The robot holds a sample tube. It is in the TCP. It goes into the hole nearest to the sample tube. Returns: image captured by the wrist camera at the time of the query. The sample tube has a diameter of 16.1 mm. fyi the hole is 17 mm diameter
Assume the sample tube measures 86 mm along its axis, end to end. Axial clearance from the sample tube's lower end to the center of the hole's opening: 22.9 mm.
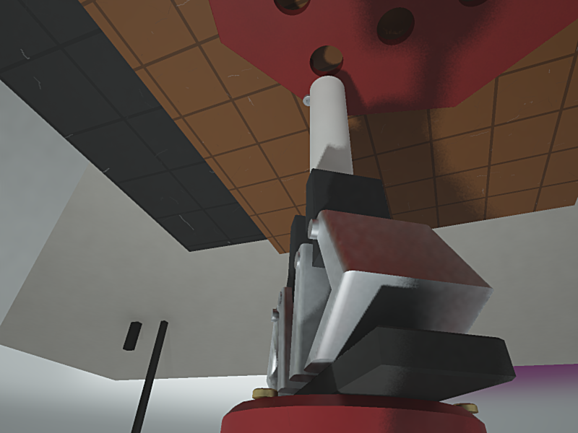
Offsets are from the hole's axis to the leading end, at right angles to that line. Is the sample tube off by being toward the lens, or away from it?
Away from the lens, 1 mm.
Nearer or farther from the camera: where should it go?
nearer
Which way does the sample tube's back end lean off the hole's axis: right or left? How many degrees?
0°
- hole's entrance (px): (326, 62)
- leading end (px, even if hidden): (327, 90)
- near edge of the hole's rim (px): (325, 45)
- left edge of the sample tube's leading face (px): (311, 91)
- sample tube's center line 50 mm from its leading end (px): (331, 167)
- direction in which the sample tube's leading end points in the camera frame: [0.03, -0.80, 0.59]
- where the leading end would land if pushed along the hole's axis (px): (325, 64)
